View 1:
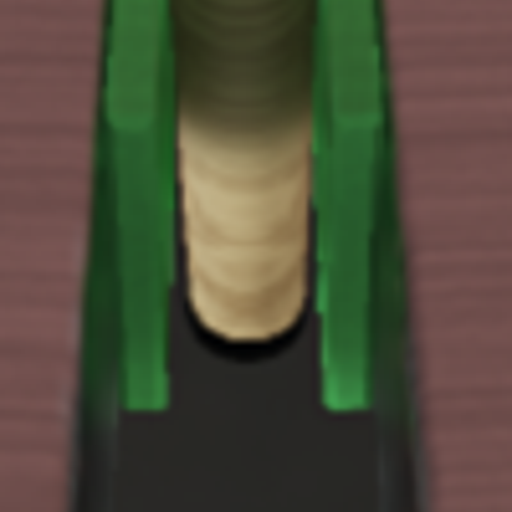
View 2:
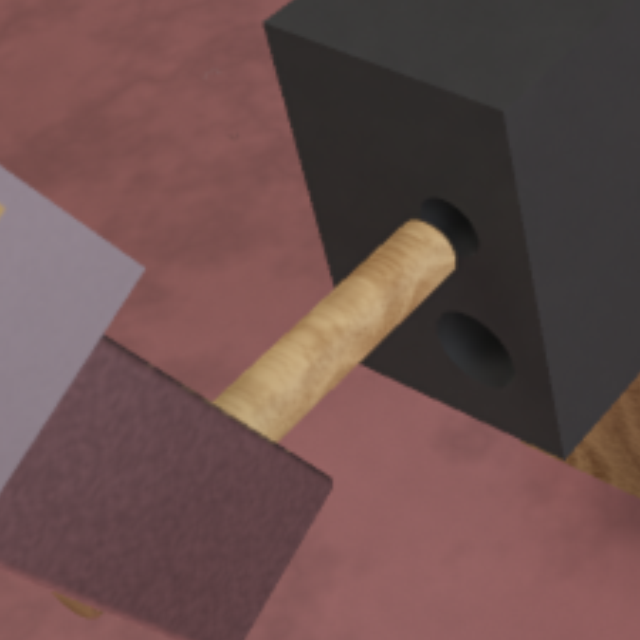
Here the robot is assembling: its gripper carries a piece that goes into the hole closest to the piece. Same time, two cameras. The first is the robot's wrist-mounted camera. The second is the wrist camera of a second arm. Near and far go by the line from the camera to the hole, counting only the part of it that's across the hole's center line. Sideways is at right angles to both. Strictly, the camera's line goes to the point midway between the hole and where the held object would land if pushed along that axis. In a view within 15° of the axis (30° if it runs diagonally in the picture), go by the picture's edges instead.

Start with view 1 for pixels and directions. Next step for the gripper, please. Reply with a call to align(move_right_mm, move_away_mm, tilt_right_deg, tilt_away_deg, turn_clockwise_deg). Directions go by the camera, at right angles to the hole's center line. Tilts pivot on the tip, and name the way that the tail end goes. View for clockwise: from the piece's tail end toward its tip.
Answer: align(-0.1, -0.2, 0, 0, 0)
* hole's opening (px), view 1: [246, 307]
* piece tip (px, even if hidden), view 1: [248, 290]
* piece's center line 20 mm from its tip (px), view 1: [246, 188]
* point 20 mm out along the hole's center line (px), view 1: [246, 209]
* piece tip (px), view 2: [431, 244]
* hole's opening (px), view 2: [449, 227]
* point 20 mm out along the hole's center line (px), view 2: [337, 333]
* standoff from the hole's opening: 3.3 mm
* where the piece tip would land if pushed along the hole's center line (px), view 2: [448, 228]
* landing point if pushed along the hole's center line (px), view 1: [248, 305]
